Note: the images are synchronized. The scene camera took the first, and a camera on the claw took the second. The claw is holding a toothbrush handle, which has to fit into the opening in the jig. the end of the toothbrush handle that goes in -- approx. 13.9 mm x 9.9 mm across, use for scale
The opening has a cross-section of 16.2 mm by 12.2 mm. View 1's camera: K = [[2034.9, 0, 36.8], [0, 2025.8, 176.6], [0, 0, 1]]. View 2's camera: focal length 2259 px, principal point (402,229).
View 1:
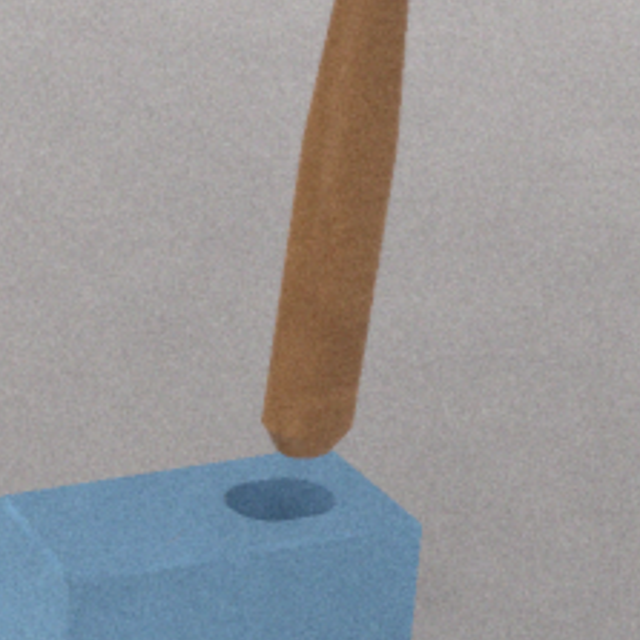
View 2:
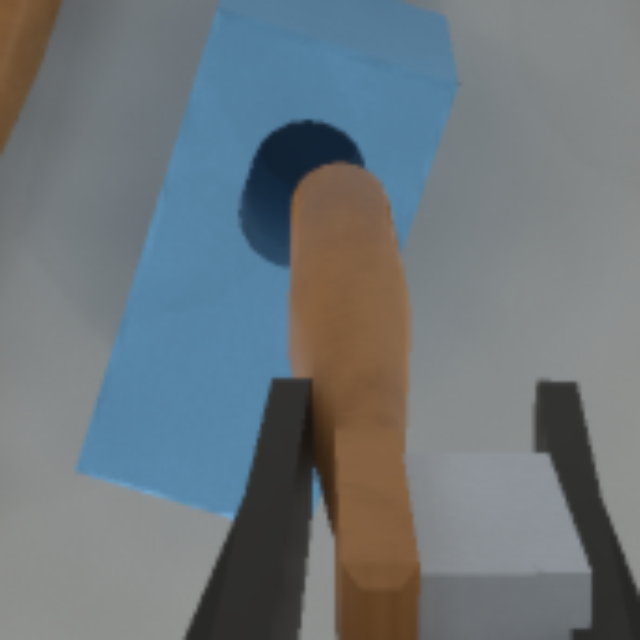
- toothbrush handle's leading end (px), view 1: (303,448)
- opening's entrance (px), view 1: (279,499)
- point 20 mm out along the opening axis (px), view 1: (289,369)
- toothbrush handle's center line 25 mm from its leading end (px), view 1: (329,279)
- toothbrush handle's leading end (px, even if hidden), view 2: (339,224)
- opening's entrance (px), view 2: (302,195)
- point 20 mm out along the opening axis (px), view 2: (296,247)
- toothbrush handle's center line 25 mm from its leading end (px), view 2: (344,279)
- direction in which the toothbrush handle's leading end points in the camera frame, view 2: [-0.05, -0.20, 0.98]
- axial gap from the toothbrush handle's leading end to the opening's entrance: 9.6 mm
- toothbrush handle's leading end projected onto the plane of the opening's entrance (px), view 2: (341,199)
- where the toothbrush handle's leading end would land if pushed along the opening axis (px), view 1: (298,510)
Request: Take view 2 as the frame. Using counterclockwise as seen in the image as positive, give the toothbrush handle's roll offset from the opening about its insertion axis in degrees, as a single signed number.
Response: 18
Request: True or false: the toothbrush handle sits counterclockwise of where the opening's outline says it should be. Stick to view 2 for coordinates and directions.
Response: True.
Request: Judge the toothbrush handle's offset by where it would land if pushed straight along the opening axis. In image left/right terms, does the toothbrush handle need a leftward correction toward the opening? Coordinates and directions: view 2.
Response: Yes
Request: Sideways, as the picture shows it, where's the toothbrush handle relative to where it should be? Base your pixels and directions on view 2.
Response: Too far right
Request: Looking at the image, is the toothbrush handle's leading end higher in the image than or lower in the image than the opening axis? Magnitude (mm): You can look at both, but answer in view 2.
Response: 0.5 mm lower
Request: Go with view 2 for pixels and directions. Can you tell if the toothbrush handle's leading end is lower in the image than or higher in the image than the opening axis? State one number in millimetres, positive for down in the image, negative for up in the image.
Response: +0.5
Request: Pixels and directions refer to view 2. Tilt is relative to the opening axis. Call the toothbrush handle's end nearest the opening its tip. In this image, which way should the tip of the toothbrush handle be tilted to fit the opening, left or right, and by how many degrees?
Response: Right, 2 degrees
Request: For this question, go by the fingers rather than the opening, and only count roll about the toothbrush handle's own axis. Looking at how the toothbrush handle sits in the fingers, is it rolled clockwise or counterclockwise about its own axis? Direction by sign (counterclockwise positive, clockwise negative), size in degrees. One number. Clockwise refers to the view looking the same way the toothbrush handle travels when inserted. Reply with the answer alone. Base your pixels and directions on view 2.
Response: 0
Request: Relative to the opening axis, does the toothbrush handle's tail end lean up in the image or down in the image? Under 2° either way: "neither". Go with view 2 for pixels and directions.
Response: up
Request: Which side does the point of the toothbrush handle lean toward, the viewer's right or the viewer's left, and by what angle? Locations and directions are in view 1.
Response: The viewer's left, 4°
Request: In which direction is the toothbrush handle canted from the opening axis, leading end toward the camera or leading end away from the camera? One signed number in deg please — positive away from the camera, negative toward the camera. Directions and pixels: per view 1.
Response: -2
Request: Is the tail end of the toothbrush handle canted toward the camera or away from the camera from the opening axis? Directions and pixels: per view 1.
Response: away
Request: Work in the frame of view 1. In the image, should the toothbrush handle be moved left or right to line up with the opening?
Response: Left
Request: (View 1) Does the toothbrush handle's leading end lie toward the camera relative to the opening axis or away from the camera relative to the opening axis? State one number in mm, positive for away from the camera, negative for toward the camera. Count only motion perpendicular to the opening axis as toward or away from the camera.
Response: -3.1
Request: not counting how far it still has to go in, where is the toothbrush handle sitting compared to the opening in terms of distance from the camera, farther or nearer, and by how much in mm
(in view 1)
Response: nearer, 3.1 mm
